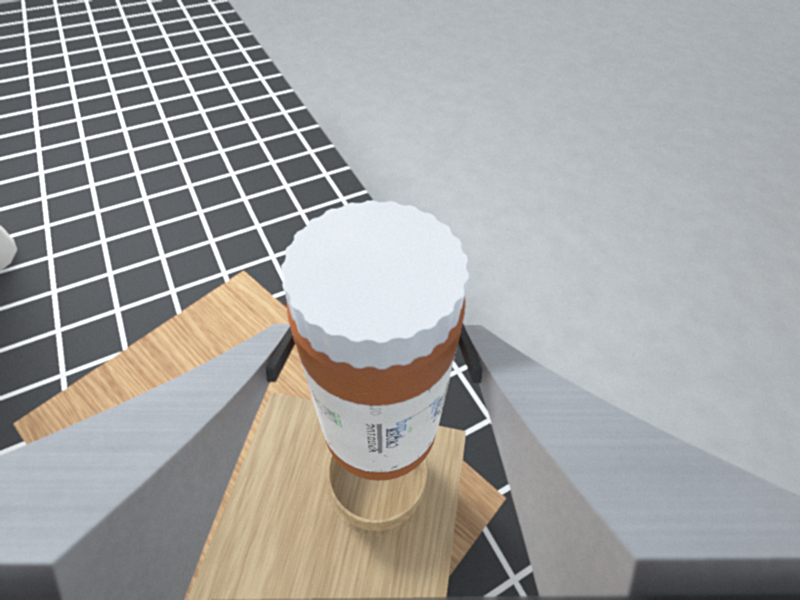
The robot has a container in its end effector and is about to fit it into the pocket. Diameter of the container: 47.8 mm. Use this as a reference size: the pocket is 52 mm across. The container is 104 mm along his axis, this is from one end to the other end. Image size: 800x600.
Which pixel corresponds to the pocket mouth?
(377, 468)
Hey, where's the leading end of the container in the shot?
(380, 424)
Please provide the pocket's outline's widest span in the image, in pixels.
98 px
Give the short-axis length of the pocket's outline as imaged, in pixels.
94 px
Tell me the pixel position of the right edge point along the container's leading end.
(431, 421)
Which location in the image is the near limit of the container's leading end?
(383, 476)
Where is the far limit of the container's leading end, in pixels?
(378, 378)
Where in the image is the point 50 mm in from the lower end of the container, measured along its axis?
(378, 368)
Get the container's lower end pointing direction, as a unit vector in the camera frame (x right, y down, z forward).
[-0.03, 0.59, 0.80]
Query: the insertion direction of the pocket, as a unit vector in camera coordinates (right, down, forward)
[-0.03, 0.59, 0.80]
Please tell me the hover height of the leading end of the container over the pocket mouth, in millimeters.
66.1 mm
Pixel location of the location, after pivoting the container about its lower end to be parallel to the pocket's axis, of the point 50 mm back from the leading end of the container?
(378, 368)
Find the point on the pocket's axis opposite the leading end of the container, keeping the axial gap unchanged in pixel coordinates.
(374, 421)
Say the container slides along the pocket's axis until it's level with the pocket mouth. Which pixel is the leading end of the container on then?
(382, 470)
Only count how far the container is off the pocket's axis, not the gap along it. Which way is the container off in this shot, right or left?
It's off to the right.
